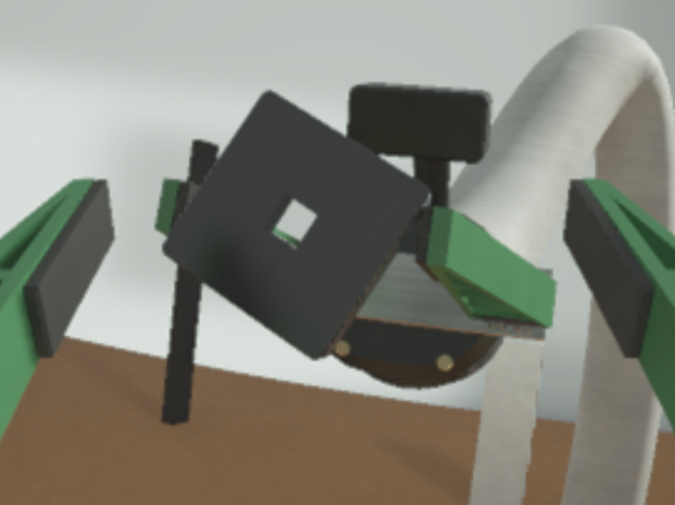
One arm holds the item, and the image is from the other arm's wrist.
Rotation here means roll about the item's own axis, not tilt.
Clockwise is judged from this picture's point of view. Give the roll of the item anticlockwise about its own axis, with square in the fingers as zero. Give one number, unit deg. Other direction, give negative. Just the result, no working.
-26
